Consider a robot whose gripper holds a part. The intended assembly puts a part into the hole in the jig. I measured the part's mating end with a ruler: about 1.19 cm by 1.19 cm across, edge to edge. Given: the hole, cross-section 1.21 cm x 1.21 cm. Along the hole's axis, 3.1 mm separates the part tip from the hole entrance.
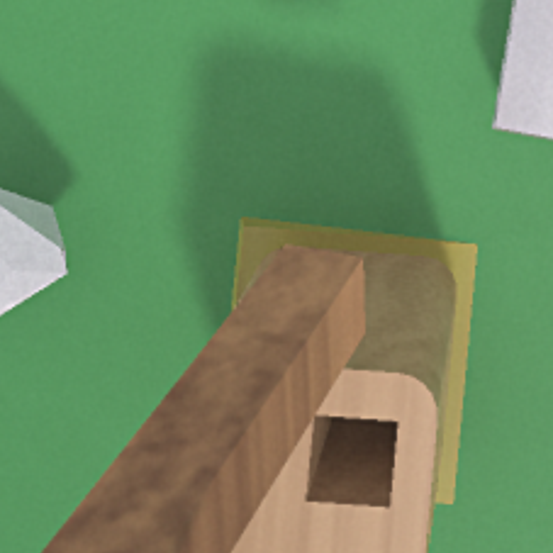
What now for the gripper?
Swing the part's back end 11.0° right and 17.7° closer to the camera, pivoting on its tip. Roll it 3.3° clockwise, as seen from its back end. Shift the part 11.4 mm right and 23.3 mm farther from the camera. Then guide it straight in.
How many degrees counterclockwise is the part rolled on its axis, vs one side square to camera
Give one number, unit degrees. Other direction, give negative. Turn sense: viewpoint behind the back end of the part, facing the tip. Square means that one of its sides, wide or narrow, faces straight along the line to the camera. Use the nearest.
32.2
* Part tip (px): [325, 288]
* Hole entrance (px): [352, 461]
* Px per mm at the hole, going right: 7.0
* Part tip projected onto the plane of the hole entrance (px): [329, 278]
